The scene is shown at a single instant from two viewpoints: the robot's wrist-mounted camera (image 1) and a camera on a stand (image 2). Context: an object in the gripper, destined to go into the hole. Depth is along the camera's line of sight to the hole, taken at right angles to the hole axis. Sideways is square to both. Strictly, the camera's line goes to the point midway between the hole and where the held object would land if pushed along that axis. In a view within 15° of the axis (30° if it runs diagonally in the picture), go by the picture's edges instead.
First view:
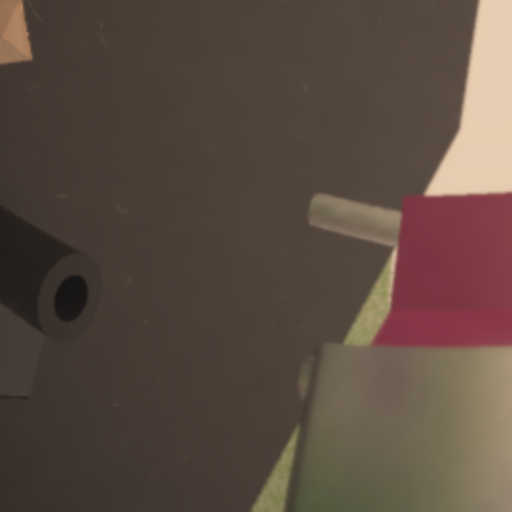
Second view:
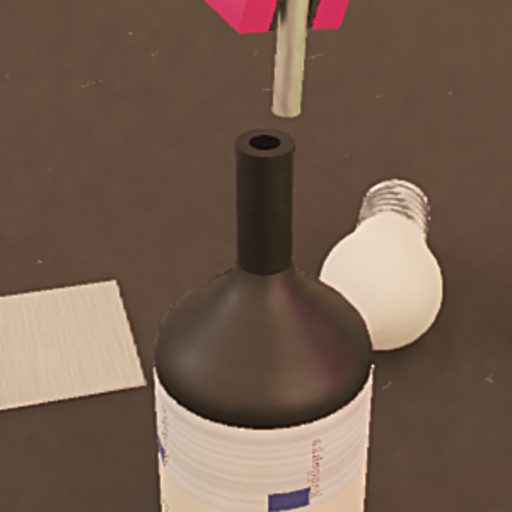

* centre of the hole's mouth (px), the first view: (71, 298)
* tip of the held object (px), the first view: (315, 209)
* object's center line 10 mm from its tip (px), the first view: (375, 224)
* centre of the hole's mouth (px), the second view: (265, 142)
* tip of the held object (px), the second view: (286, 111)
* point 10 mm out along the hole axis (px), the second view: (265, 101)
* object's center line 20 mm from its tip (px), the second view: (293, 9)
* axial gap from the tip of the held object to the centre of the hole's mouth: 24 mm
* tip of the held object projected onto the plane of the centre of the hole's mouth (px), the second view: (284, 219)
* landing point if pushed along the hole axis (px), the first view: (191, 170)
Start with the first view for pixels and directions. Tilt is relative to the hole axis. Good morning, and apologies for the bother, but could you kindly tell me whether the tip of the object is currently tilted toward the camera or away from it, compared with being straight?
Away
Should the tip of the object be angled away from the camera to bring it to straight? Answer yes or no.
no
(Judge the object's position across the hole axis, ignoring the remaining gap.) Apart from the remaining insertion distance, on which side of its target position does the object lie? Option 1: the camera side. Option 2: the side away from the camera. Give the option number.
2
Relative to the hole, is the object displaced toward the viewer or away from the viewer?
Away from the viewer
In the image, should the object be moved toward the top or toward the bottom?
Bottom
